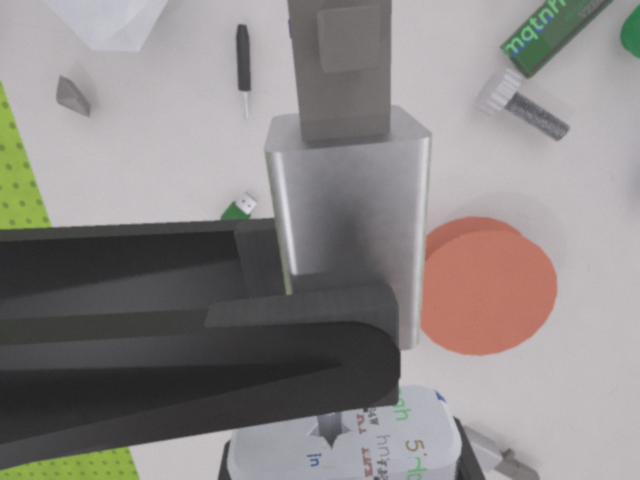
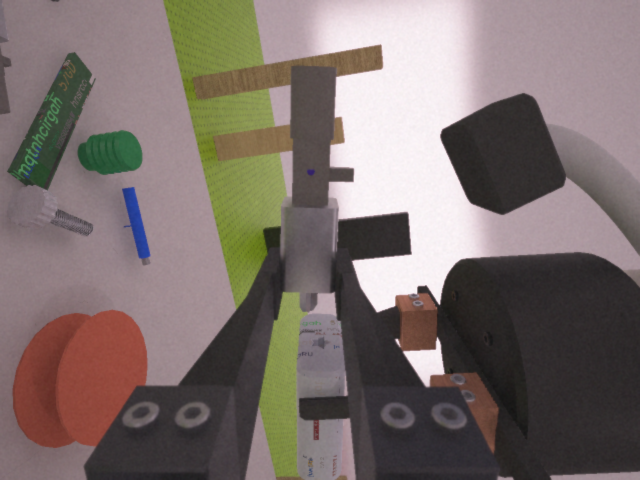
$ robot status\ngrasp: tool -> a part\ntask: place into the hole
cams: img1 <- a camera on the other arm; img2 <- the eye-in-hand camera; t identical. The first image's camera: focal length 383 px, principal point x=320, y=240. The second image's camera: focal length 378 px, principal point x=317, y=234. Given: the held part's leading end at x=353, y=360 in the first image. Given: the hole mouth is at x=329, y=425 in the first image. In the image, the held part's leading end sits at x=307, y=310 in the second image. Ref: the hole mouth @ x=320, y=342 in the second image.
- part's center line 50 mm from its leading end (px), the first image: x=339, y=89
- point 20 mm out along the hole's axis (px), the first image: x=320, y=350
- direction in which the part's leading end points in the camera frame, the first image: [0.08, 0.86, 0.50]
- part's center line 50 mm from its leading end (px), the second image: x=310, y=190
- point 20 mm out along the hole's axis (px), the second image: x=320, y=297
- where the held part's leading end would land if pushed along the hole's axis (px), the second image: x=307, y=333
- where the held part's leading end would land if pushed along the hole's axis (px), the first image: x=356, y=399

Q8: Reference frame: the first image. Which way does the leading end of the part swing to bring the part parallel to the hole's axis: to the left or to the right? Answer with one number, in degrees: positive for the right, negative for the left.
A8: 1

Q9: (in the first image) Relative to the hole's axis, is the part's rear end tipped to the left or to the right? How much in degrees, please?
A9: right, 1°

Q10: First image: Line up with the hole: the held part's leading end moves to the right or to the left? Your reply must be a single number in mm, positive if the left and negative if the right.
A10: 6

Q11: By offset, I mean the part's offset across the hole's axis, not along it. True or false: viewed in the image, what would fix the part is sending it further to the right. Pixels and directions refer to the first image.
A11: False

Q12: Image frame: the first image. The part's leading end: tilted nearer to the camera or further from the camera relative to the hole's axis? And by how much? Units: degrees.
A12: further, 1°

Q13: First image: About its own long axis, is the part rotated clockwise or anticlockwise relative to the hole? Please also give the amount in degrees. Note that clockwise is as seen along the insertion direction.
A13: 0°

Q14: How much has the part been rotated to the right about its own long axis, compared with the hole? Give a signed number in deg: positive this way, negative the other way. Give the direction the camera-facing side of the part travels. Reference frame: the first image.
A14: 0

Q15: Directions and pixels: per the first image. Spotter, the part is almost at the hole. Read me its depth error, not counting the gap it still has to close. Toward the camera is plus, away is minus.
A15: -5 mm

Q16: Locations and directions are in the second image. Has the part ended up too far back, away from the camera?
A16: Yes
